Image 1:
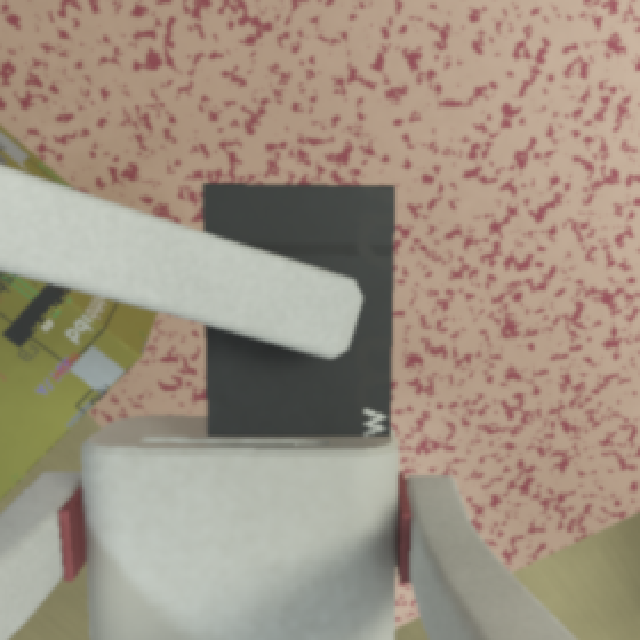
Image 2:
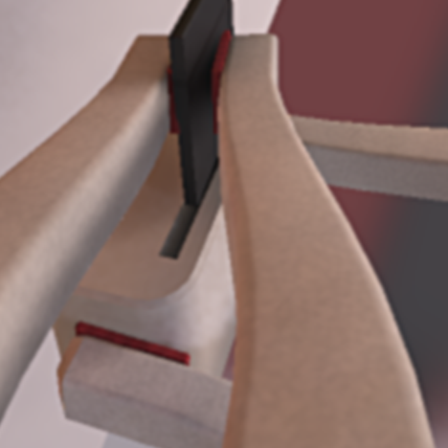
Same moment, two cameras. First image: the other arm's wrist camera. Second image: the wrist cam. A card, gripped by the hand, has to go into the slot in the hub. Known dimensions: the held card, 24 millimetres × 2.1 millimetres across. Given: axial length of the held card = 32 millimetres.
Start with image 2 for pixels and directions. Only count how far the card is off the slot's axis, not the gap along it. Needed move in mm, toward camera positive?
7.9 mm
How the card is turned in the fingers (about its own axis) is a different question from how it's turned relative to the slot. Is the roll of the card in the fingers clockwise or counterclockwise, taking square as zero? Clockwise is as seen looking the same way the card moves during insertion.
clockwise
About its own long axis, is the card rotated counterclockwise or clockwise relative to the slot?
counterclockwise
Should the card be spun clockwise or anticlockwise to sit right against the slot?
clockwise
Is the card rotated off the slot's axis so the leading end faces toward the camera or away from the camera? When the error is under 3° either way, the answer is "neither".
neither
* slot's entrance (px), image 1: (235, 441)
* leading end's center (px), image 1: (299, 435)
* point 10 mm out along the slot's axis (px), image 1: (234, 365)
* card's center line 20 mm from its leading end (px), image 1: (299, 281)
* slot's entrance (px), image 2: (196, 193)
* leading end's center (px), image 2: (212, 151)
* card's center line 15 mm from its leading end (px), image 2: (208, 80)
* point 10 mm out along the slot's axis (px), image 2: (192, 146)
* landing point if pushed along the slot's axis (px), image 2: (213, 155)
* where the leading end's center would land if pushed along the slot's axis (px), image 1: (299, 441)
